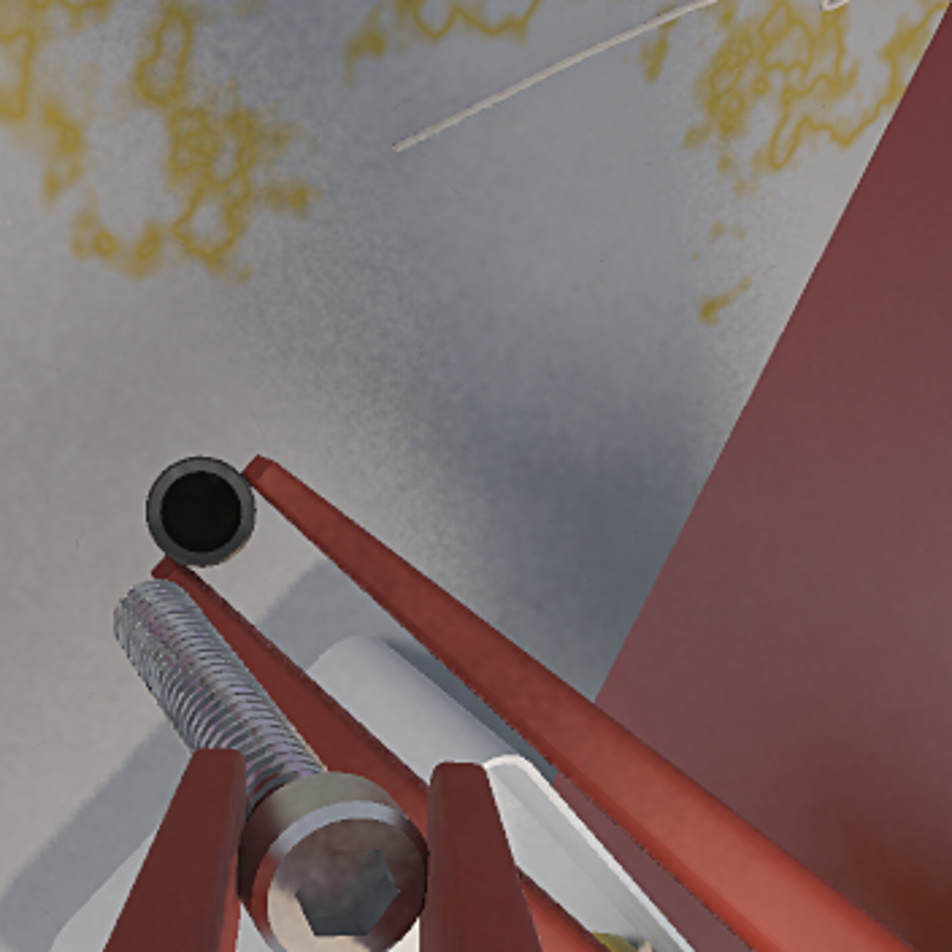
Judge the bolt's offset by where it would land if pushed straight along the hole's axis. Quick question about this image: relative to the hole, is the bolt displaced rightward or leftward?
It's displaced leftward.
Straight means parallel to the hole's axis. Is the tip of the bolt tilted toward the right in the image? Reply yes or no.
no
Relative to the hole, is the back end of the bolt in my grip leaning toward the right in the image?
Yes
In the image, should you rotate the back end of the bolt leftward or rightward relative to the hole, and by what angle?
Leftward, 14.6°
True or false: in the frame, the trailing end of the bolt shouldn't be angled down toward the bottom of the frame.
True
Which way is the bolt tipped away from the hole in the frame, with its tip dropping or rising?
rising
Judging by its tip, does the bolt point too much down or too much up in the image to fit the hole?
up
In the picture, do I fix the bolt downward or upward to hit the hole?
Fix it upward in the picture.
